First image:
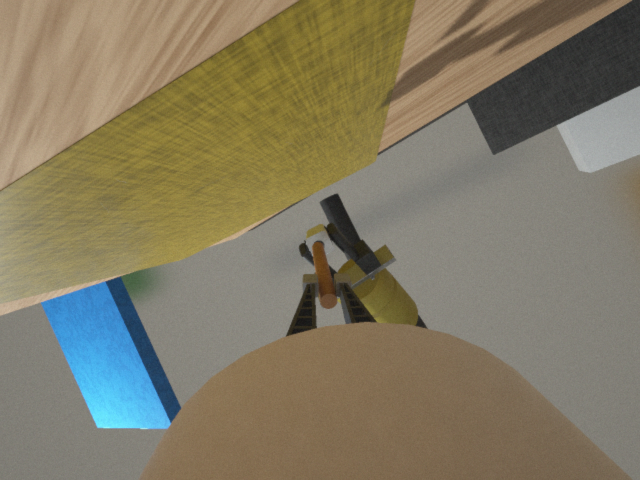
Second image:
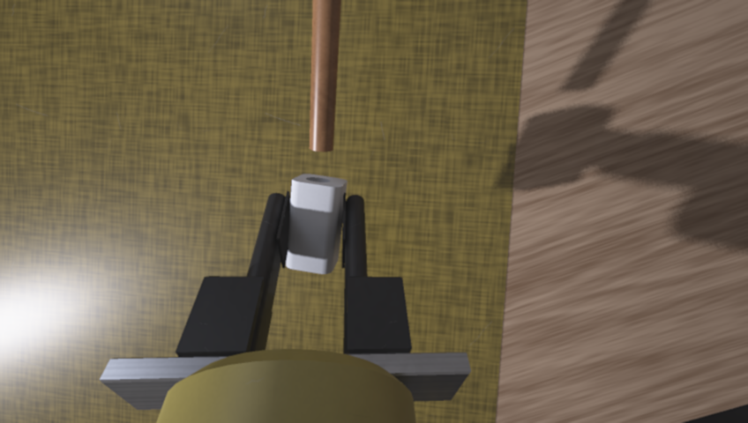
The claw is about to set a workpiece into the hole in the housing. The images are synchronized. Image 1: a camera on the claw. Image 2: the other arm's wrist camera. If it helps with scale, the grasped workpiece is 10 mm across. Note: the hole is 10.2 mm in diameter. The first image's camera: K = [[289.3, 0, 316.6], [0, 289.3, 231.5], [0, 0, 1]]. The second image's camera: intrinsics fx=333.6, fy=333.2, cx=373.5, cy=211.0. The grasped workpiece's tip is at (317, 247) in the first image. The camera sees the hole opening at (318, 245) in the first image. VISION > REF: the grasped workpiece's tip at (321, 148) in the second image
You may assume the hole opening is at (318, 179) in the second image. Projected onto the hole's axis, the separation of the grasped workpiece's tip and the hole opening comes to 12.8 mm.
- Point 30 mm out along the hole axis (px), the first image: (320, 255)
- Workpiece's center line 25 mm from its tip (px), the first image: (320, 260)

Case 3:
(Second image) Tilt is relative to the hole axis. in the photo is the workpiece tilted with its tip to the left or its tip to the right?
right

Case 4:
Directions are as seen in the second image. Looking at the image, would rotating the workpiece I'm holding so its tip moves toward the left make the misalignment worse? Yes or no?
No
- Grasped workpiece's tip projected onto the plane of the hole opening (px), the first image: (317, 243)
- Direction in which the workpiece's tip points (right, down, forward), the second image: [-0.10, 0.91, 0.39]
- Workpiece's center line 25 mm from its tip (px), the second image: (323, 85)
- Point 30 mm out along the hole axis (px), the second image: (324, 106)

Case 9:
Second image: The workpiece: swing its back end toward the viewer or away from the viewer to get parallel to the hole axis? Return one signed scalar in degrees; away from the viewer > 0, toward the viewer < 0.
8

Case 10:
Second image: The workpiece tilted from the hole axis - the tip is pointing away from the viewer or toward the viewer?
Away
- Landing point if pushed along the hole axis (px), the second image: (318, 178)

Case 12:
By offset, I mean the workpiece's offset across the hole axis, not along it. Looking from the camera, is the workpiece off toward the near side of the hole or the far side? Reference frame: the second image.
Far side

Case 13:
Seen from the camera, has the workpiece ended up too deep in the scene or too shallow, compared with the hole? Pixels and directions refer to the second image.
Too deep
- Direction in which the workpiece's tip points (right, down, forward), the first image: [-0.08, -0.33, 0.94]

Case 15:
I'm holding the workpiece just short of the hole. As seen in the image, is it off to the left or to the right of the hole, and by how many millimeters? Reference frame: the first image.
To the left, 1 mm
